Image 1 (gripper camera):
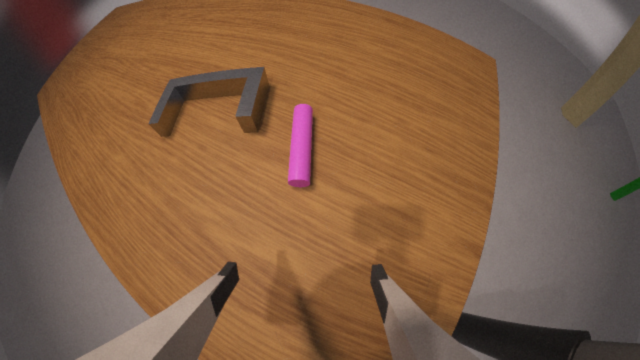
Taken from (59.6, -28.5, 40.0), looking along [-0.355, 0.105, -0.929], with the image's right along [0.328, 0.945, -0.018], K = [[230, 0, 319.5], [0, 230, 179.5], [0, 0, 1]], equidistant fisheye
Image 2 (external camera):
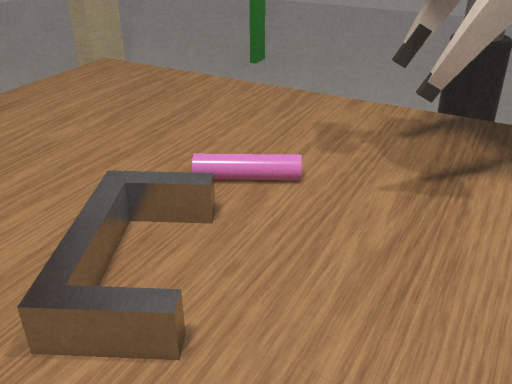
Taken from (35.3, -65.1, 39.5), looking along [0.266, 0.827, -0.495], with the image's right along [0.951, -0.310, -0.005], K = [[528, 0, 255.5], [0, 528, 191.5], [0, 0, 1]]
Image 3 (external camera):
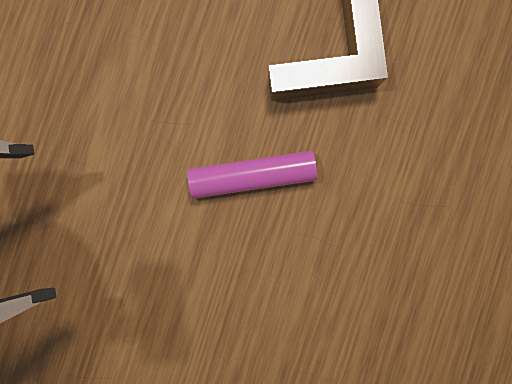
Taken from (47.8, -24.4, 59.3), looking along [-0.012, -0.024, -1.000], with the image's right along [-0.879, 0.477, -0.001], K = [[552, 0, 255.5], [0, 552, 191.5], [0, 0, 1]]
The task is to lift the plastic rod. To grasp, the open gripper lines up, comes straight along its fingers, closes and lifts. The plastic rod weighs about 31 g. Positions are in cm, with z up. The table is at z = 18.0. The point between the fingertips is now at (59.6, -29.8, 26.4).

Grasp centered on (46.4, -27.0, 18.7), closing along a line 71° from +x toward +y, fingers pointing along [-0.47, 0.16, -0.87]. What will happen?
It's held firmly, and lifts cleanly.
